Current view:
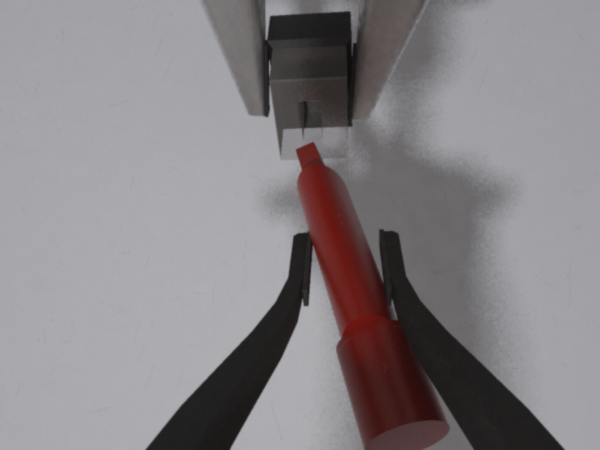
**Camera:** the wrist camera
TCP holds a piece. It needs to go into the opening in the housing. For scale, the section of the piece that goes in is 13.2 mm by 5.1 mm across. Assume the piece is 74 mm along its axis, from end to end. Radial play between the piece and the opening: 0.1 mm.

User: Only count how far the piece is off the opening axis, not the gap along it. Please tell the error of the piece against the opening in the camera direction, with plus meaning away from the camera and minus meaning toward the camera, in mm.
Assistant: +6.2 mm
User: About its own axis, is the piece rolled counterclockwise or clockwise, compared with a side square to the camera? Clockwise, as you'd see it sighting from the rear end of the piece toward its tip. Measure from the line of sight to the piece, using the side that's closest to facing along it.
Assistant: Counterclockwise
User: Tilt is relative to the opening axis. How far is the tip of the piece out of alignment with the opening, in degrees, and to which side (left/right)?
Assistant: 14.2 degrees, left
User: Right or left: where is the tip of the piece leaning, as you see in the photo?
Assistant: left
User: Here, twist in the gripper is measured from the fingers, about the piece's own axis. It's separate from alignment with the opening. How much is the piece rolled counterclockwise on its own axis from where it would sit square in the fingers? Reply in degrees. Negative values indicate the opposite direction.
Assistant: 16.1
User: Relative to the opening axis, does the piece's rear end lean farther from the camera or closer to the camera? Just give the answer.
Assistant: Closer
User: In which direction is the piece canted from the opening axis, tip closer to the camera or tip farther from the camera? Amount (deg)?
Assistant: Farther, 1.5 degrees
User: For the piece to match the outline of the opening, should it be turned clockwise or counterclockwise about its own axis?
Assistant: Clockwise
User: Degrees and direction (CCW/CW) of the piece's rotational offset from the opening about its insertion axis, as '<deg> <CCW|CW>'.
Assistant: 16.0 CCW
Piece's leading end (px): (312, 161)
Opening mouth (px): (311, 122)
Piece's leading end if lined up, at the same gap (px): (310, 143)
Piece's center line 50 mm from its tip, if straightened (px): (307, 330)
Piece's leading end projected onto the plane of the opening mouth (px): (313, 140)
